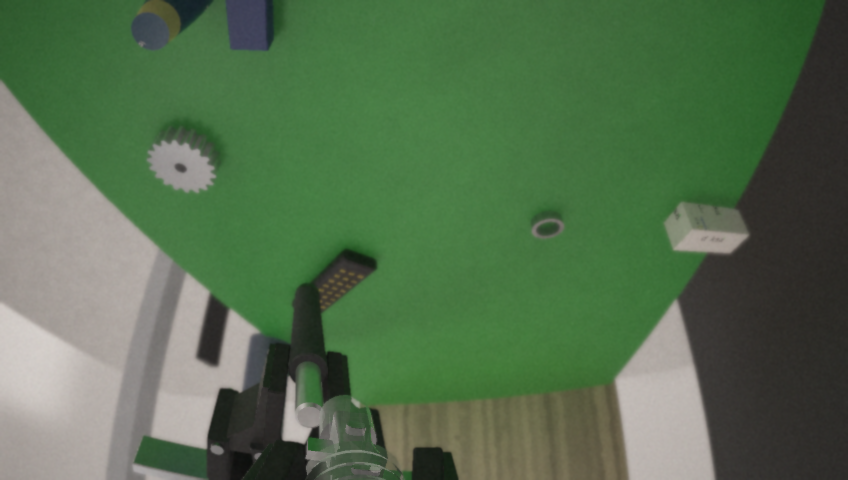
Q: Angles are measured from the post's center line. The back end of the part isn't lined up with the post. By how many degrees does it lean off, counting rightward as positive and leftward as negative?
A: -2.1°
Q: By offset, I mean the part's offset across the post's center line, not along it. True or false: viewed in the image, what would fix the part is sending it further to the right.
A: False
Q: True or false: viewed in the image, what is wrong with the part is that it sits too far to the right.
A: True
